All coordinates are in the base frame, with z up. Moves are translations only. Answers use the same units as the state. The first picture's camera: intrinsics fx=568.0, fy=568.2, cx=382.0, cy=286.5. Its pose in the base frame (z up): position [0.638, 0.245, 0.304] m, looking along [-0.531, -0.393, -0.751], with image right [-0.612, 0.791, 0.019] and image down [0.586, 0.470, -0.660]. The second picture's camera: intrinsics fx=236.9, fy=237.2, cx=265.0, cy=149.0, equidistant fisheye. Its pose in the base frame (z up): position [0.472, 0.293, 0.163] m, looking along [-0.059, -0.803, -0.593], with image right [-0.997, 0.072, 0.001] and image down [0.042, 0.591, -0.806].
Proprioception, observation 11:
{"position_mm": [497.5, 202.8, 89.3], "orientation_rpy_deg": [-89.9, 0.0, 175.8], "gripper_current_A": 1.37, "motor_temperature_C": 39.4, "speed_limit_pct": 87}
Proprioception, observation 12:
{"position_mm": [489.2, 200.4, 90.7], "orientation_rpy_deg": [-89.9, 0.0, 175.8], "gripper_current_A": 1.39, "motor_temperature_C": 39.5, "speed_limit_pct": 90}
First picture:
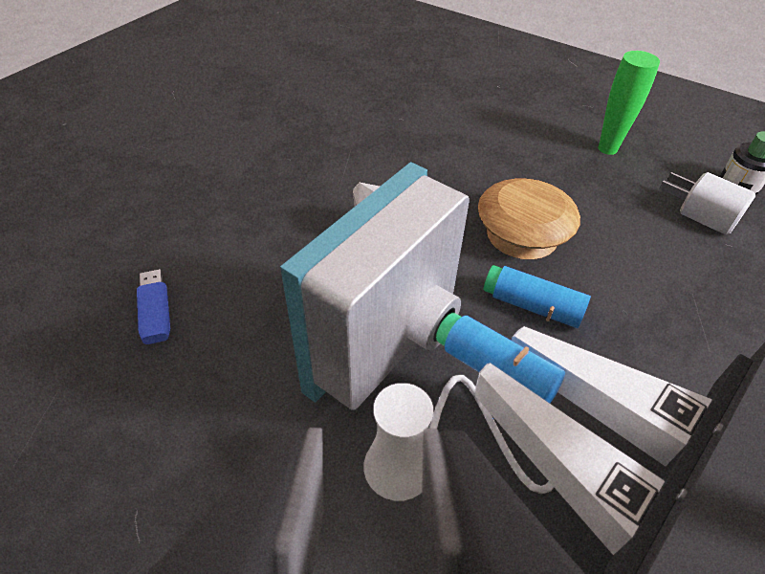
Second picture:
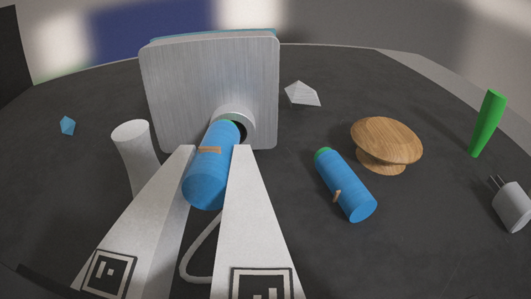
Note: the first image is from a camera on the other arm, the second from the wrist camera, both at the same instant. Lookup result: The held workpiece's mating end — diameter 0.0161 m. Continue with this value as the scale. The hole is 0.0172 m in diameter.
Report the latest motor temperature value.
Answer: 39.5 C

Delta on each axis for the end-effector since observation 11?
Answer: [-8.3, -2.4, 1.4]

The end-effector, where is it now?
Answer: [489.2, 200.4, 90.7]

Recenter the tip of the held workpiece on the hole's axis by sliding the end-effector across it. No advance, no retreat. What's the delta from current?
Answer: [-3.7, 0.0, -4.0]
